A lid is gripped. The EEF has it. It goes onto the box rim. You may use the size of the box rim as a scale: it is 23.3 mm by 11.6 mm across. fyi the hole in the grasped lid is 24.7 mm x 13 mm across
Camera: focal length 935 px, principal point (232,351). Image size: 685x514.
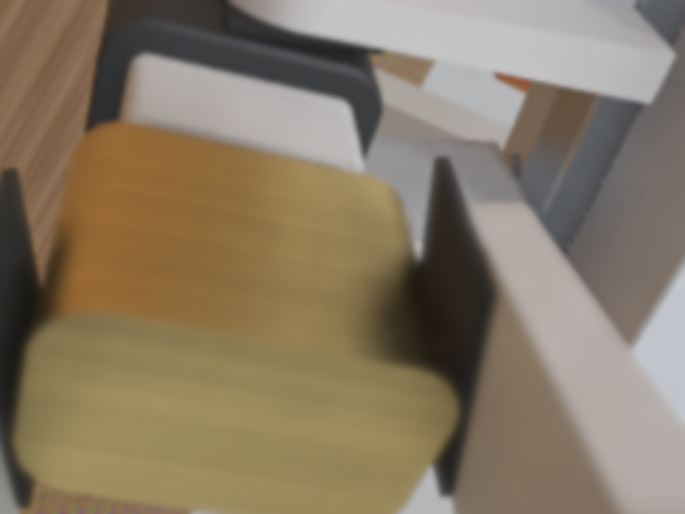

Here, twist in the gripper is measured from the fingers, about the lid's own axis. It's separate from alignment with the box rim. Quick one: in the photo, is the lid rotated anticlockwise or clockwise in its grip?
It's rotated clockwise in its grip.
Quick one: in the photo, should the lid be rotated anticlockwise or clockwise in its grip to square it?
It should be rotated anticlockwise in its grip.
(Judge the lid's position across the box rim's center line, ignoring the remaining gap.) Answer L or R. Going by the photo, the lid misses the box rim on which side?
L
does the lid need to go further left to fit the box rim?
no
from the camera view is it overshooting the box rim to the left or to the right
to the left
